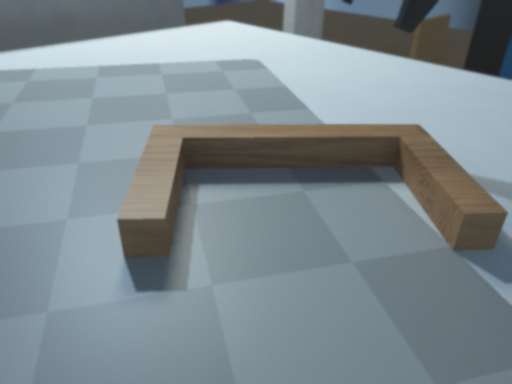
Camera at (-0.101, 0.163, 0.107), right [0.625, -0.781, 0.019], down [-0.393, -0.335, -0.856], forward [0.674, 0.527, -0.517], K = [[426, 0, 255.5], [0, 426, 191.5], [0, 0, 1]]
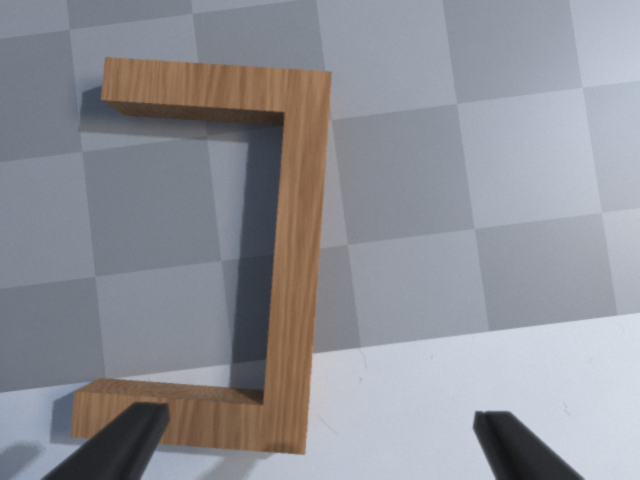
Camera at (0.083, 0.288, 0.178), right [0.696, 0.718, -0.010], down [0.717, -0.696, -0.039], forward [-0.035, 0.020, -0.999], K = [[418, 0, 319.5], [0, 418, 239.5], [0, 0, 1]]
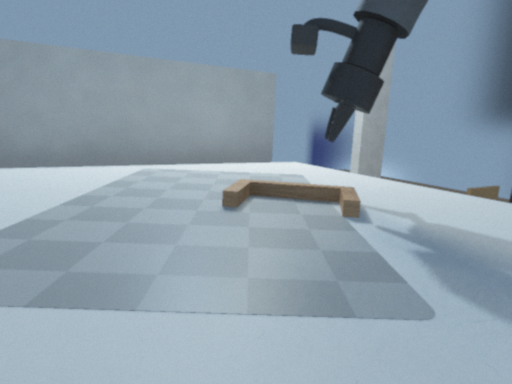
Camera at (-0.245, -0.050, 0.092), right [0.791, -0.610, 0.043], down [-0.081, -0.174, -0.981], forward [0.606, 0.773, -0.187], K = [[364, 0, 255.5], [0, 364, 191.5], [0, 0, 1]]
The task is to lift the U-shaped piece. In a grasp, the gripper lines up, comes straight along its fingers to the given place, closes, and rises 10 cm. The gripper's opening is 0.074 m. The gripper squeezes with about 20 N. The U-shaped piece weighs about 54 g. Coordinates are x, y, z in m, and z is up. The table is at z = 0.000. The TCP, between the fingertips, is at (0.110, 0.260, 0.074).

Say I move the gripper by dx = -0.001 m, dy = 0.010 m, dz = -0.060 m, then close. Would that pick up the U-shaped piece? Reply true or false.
true
